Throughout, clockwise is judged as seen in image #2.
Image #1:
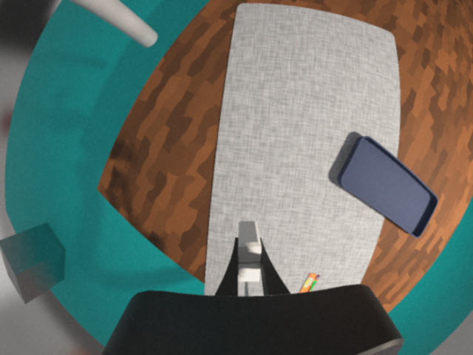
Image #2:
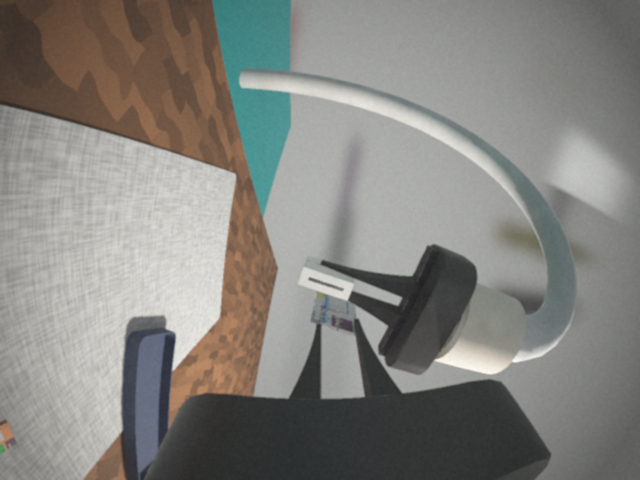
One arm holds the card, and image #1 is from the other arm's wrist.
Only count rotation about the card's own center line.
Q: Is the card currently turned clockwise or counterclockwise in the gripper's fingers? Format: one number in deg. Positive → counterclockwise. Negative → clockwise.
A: -22
